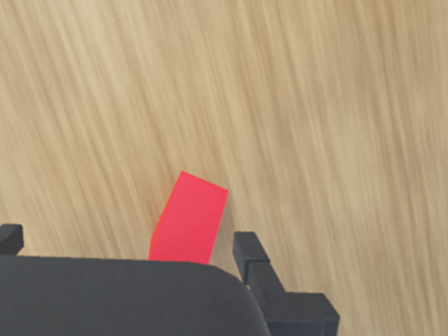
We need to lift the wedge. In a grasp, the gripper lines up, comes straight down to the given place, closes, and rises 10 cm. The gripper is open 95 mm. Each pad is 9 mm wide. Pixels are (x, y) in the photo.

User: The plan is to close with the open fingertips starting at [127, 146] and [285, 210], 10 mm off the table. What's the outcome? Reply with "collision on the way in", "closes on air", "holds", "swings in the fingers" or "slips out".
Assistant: closes on air
